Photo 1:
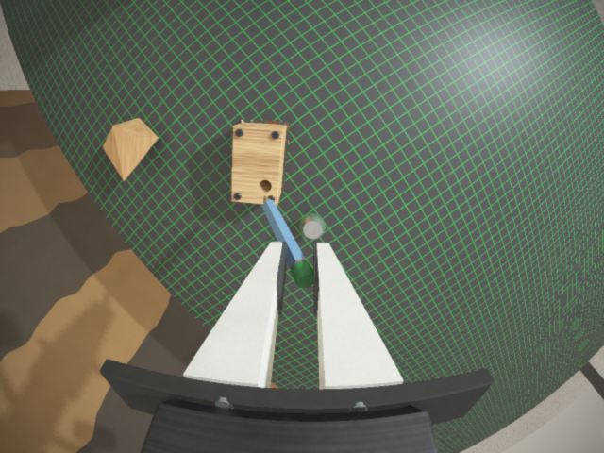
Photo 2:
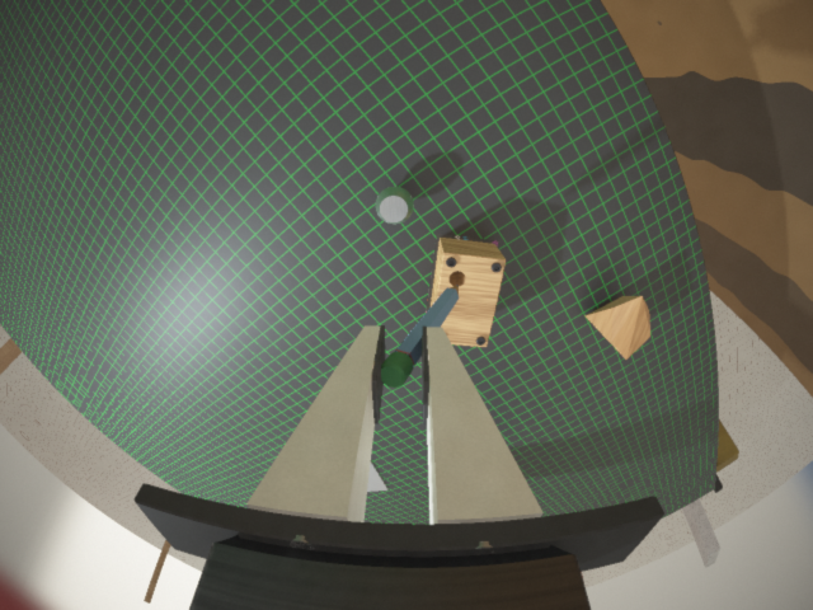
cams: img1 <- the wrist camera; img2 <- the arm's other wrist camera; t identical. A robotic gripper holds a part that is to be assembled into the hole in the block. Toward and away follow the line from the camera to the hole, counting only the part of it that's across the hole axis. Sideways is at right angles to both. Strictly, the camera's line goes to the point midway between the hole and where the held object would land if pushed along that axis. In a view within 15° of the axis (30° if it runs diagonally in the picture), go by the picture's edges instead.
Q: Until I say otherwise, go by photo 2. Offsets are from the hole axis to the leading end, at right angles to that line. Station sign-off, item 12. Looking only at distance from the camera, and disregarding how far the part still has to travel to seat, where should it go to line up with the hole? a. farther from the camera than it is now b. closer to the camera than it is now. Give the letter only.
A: a
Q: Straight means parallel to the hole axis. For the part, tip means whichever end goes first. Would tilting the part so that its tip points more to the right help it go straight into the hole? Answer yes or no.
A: no
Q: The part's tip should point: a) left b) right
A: a
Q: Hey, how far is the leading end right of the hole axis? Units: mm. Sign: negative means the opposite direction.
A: -1
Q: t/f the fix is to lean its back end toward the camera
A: false
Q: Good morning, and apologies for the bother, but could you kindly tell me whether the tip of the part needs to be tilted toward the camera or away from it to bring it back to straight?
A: Toward
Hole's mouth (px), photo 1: (265, 186)
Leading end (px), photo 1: (264, 196)
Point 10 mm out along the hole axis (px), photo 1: (263, 189)
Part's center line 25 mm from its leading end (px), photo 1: (271, 210)
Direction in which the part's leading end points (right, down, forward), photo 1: [-0.32, -0.47, 0.82]
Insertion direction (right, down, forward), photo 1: [0.01, -0.44, 0.90]
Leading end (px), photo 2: (457, 285)
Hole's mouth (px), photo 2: (457, 279)
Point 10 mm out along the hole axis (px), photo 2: (459, 285)
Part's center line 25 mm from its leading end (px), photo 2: (447, 300)
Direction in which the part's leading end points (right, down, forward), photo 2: [0.33, -0.35, 0.88]
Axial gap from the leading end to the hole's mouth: 17 mm
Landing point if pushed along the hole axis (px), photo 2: (454, 275)
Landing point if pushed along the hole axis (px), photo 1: (267, 189)
